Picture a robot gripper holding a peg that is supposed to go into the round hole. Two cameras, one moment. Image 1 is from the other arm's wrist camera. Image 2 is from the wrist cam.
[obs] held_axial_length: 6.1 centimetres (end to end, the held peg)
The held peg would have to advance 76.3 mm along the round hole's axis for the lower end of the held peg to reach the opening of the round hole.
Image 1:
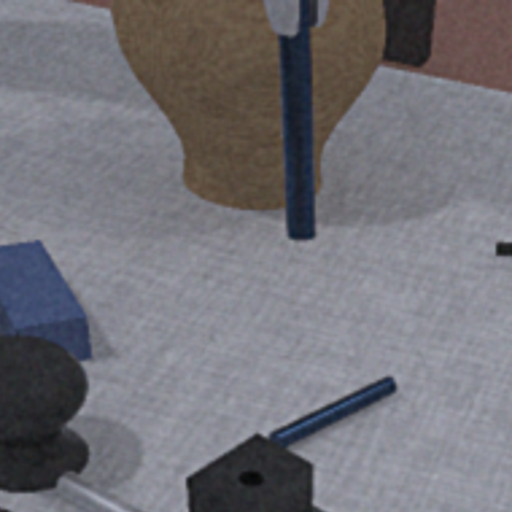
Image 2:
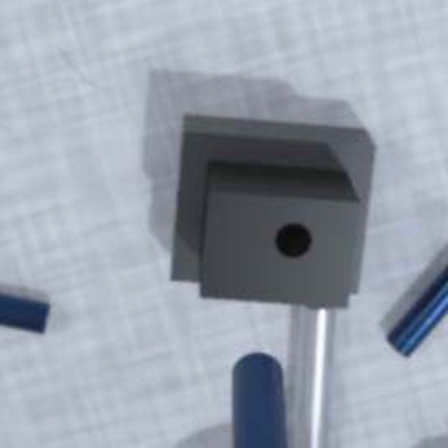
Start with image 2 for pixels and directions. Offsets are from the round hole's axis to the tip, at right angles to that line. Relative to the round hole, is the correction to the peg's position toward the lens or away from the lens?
Away from the lens
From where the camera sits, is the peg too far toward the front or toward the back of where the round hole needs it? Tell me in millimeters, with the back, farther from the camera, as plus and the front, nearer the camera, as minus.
-10.2 mm
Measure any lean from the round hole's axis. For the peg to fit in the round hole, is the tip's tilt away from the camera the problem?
No
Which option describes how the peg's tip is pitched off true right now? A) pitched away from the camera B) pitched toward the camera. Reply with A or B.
B
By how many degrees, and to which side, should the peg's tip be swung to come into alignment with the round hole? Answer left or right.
3 degrees, left
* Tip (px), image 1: (301,235)
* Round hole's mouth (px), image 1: (251,478)
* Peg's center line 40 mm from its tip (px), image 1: (295,65)
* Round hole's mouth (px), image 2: (293,240)
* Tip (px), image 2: (257,375)
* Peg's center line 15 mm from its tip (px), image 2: (260,437)
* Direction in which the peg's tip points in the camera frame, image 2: [0.00, -0.28, 0.96]
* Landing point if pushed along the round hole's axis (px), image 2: (237,204)
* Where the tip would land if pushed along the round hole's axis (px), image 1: (296,470)
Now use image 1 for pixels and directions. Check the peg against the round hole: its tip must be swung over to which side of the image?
Left
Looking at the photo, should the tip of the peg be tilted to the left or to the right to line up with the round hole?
To the left.
